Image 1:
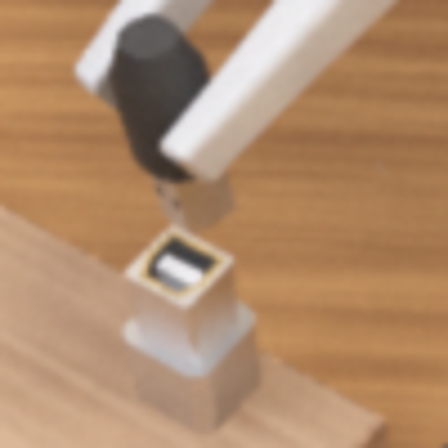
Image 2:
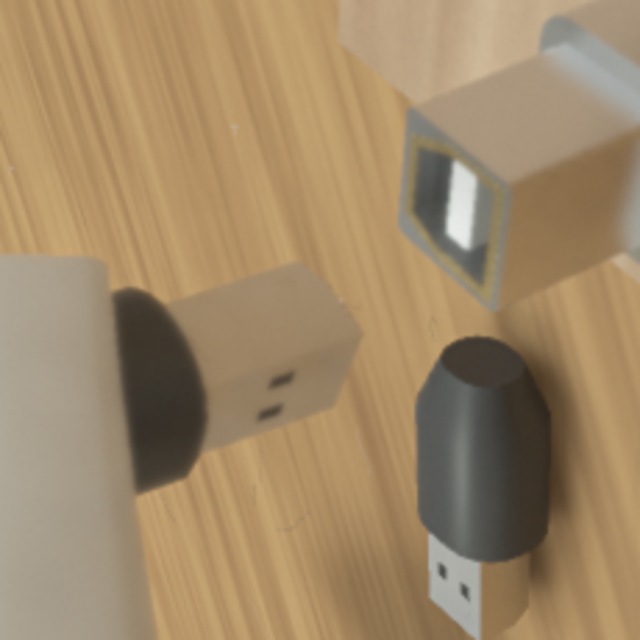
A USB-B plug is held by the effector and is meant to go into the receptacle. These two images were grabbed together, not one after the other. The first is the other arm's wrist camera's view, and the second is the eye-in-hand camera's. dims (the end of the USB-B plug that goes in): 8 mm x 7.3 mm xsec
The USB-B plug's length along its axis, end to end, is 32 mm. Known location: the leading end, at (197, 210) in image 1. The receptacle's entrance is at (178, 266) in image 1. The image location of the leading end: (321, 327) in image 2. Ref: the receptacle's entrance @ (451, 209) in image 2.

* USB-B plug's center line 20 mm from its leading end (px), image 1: (167, 105)
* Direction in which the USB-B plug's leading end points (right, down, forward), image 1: [0.09, 0.53, 0.84]
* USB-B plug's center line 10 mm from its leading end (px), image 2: (188, 372)
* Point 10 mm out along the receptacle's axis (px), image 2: (327, 263)
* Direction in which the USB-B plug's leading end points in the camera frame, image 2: [0.91, -0.26, 0.32]
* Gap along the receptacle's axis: 1.18 cm
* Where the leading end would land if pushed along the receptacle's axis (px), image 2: (466, 262)
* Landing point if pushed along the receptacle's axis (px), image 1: (206, 266)
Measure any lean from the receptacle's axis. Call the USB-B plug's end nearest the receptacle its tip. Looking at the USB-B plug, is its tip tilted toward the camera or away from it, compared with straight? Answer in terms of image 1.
toward
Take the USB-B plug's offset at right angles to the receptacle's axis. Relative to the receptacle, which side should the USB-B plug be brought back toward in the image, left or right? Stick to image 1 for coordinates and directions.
Left
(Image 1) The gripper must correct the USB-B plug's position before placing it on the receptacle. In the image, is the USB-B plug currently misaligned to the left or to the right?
To the right
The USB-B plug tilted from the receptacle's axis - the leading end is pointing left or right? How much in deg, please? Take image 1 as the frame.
5 deg right
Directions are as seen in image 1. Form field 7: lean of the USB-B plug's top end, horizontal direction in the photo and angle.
Left, 5°
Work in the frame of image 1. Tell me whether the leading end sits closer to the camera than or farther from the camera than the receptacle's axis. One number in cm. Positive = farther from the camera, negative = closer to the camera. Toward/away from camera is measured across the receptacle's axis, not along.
-0.10
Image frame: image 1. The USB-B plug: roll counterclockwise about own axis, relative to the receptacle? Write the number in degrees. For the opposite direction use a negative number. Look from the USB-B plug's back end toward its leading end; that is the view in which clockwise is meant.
-12
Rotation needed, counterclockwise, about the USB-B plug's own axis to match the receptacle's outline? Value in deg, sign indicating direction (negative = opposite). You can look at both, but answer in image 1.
12
